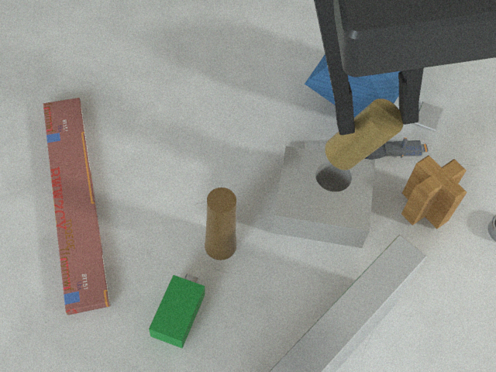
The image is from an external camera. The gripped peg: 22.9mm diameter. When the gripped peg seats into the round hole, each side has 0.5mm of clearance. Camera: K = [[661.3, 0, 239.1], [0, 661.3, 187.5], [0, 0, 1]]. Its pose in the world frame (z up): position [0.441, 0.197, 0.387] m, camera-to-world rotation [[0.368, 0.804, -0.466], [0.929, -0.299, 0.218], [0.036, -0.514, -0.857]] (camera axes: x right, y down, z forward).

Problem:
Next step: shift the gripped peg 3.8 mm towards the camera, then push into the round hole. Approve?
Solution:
Not yet. Swing the gripped peg's top 21.9 deg left, pivoting on its leading end. Then make that move, and slide it straight in.
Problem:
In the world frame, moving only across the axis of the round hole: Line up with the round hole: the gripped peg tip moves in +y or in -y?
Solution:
-y
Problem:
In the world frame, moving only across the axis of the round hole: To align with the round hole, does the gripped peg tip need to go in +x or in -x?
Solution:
+x
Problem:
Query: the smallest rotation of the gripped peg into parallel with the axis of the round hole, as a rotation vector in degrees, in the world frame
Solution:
[17, -14, 0]
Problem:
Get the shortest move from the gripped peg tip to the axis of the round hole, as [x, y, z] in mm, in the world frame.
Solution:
[2.8, -2.7, 0.0]
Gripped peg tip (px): [340, 153]
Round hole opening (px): [333, 176]
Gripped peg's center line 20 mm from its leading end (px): [358, 139]
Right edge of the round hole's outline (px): [351, 181]
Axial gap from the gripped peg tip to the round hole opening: 21.3 mm
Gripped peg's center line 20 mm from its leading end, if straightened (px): [346, 134]
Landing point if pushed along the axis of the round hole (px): [335, 171]
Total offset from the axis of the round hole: 3.8 mm
